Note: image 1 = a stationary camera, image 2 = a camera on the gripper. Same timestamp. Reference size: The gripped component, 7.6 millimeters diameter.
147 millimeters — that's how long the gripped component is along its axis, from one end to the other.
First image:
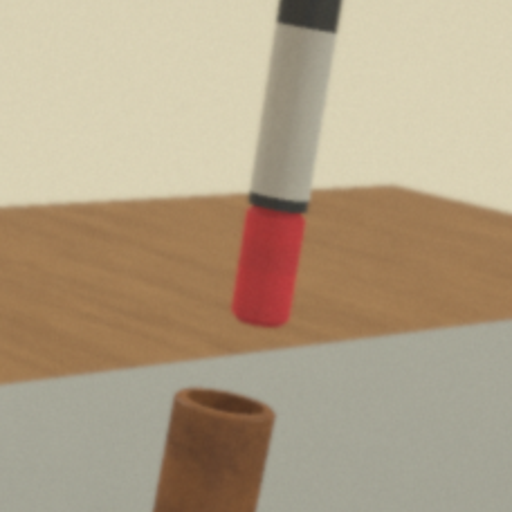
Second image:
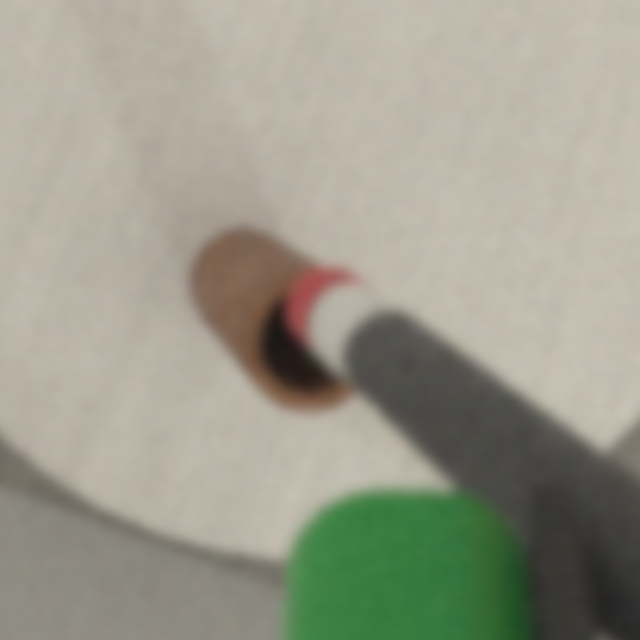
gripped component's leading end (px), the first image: (258, 322)
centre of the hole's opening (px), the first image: (225, 402)
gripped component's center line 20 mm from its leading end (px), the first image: (284, 164)
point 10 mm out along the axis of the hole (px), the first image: (239, 329)
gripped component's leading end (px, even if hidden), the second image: (327, 305)
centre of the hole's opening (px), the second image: (311, 341)
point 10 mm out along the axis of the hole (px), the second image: (322, 351)
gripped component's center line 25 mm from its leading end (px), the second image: (368, 339)
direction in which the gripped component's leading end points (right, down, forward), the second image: [-0.17, 0.05, 0.98]
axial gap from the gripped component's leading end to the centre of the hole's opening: 12 mm
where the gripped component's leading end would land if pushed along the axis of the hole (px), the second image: (313, 295)
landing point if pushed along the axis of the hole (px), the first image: (240, 412)

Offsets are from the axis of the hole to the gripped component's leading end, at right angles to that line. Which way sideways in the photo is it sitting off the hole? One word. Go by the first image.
right

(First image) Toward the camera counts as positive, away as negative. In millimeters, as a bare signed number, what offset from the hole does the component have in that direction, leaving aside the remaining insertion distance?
4

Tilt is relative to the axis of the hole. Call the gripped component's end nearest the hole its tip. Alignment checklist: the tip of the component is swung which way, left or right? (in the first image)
right

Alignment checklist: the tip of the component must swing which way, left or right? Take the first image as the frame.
left

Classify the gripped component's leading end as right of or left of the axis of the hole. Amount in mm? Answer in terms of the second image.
0 mm
